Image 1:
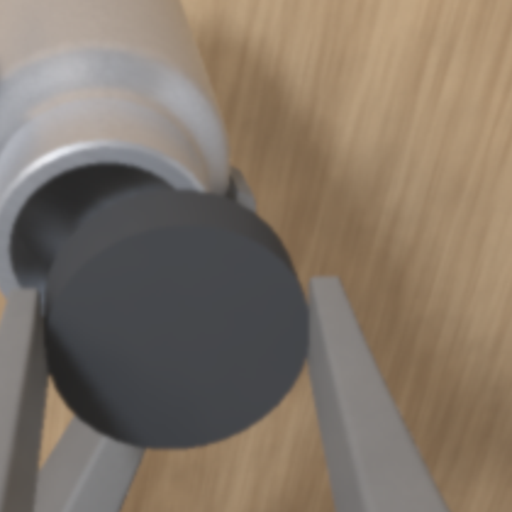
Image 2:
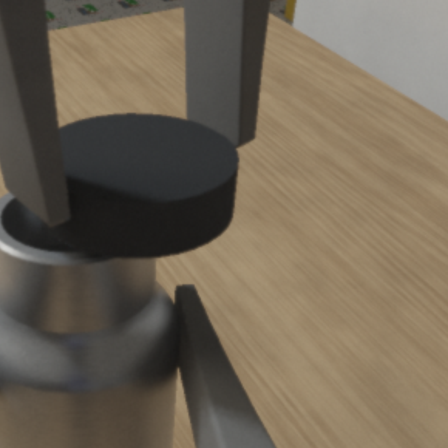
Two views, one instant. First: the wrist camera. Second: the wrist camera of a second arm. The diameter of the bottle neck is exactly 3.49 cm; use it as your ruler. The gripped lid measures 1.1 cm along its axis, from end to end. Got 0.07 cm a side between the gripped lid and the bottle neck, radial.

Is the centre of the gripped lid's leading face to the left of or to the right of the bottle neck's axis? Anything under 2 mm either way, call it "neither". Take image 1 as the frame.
right
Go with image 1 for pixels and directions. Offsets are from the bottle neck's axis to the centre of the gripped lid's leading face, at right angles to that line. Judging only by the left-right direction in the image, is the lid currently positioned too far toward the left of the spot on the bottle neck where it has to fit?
No
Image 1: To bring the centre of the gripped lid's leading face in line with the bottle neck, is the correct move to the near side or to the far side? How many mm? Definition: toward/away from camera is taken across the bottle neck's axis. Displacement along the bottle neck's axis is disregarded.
near side, 9.5 mm
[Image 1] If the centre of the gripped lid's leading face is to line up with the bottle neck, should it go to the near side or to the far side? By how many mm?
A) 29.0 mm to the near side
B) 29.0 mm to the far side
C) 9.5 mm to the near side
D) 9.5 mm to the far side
C
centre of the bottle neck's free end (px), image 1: (105, 248)
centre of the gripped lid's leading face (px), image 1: (171, 302)
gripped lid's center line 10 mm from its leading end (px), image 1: (178, 338)
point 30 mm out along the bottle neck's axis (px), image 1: (119, 360)
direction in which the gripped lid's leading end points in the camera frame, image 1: [-0.13, -0.48, 0.87]
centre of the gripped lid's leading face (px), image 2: (134, 206)
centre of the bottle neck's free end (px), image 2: (71, 214)
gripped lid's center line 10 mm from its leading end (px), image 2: (135, 160)
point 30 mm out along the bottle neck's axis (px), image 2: (67, 70)
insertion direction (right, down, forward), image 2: [0.01, 0.83, 0.56]
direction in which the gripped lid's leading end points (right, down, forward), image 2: [0.01, 0.83, 0.56]
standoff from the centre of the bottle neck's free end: 3.0 mm
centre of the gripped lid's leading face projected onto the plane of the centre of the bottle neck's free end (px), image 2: (134, 219)
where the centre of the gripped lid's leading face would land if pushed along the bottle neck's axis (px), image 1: (169, 291)
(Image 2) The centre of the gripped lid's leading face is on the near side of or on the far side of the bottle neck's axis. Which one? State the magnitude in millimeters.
near side, 2.0 mm
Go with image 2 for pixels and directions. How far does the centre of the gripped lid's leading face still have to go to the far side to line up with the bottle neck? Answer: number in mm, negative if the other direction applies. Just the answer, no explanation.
2.0
